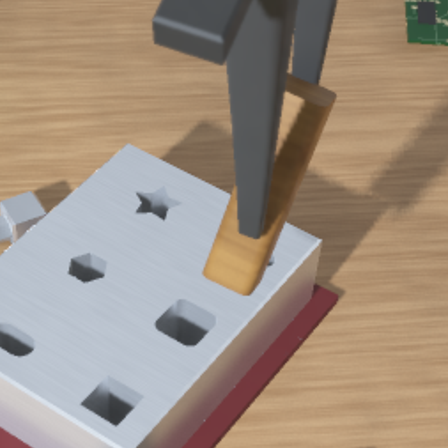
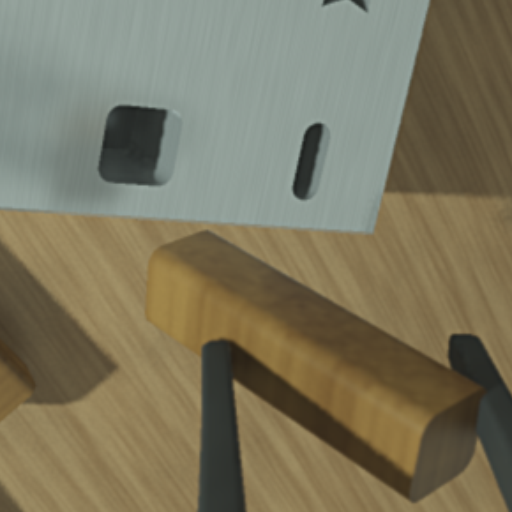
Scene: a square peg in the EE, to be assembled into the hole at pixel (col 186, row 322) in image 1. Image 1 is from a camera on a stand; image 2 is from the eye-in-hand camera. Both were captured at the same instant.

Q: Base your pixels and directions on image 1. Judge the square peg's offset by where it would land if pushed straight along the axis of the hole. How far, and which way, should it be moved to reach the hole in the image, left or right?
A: 11 mm left

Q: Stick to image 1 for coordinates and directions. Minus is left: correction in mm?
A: -11 mm

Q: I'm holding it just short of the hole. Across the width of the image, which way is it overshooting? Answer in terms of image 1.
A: To the right.

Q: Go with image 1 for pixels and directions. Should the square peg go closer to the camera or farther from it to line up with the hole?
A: Farther

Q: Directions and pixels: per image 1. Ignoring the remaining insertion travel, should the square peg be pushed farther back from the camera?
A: Yes.

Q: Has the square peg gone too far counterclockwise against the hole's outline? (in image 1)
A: Yes

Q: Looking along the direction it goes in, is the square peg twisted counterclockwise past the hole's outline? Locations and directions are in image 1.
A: Yes.

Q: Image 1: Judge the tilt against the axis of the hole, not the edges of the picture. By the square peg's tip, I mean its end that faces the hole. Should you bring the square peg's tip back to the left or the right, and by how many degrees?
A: The right, 14°

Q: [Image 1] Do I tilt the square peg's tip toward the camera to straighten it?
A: No.
